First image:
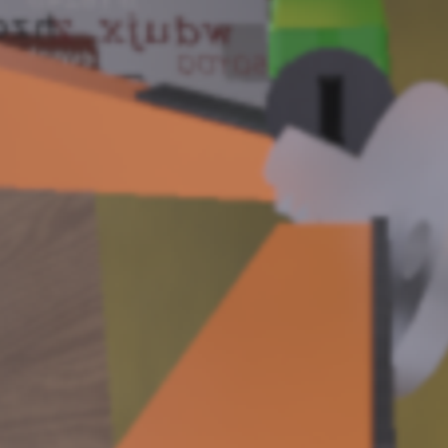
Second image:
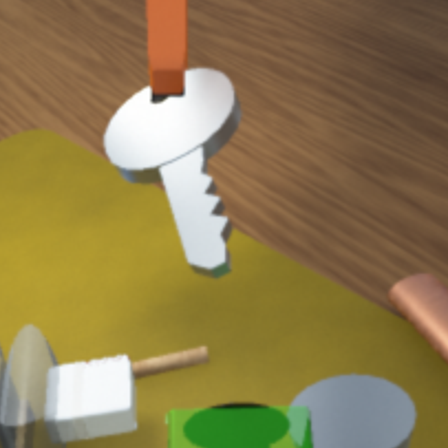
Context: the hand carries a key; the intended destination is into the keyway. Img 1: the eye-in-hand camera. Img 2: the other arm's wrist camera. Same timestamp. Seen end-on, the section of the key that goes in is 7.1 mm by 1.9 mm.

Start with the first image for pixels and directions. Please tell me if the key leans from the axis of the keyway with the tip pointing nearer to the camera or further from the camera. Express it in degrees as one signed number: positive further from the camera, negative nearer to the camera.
+10
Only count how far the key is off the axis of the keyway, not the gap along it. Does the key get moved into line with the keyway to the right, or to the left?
right
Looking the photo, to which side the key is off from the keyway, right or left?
Left
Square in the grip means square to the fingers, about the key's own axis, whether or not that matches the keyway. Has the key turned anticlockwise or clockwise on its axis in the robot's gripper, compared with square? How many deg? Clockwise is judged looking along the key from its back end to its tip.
21° clockwise
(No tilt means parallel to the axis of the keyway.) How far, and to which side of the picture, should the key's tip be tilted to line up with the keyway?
15° to the right
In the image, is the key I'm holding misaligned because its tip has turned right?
No
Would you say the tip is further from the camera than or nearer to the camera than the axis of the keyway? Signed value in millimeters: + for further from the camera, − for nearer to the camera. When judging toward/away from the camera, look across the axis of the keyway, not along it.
-1.0
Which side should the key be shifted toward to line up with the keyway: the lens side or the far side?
the far side
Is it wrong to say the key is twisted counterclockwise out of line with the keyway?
Yes
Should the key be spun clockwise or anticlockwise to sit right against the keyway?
anticlockwise
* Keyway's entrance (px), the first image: (331, 110)
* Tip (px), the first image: (276, 164)
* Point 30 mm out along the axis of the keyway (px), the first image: (336, 212)
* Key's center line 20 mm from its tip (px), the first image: (340, 200)
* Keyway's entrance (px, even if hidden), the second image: (236, 428)
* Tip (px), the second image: (220, 270)
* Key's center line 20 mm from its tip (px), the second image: (191, 183)
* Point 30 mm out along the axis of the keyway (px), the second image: (224, 233)
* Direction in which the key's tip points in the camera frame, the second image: [0.19, 0.72, -0.67]
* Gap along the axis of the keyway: 20.2 mm
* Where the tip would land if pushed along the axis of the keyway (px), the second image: (228, 409)
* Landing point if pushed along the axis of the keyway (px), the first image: (279, 101)
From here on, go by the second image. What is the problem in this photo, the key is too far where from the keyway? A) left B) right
A
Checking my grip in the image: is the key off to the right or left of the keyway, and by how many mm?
Left, 0.8 mm
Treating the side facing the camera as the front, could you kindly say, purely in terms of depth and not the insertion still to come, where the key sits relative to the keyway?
In front of it
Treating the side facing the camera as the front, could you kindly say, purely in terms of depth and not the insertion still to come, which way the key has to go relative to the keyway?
Toward the back
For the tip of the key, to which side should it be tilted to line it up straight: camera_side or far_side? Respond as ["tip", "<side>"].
["tip", "far_side"]
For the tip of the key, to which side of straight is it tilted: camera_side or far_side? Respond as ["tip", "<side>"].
["tip", "camera_side"]
